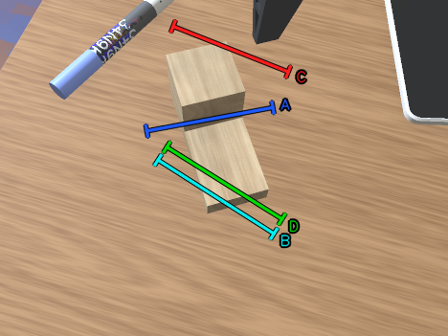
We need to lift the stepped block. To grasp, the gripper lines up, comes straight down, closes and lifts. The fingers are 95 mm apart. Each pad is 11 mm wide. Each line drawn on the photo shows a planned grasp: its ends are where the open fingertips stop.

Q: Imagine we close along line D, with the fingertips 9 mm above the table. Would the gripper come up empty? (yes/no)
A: yes
